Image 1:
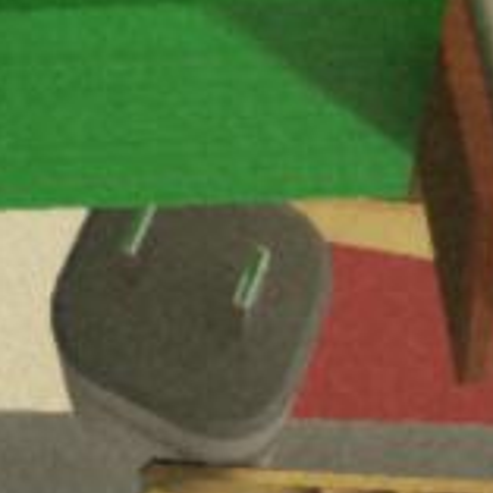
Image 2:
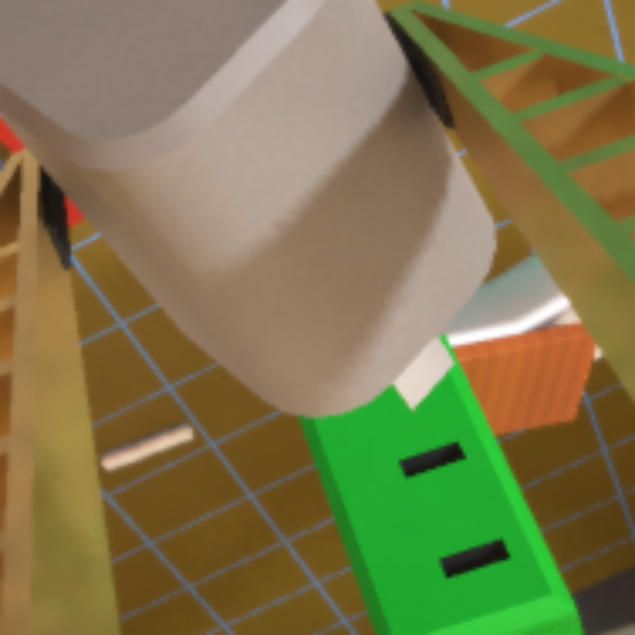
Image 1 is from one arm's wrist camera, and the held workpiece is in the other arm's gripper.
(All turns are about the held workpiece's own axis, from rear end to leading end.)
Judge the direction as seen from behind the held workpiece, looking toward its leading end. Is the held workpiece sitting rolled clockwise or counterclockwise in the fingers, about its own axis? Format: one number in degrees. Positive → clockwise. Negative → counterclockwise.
-27
